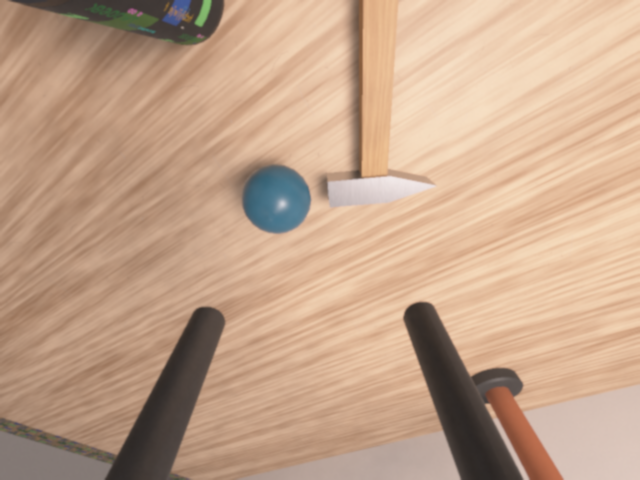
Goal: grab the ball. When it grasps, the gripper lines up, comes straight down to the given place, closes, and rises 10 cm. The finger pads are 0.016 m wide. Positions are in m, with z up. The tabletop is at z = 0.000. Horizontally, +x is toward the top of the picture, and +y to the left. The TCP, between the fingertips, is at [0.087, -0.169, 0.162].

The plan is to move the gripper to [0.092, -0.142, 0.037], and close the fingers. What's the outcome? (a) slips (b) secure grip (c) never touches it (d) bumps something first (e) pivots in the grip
b
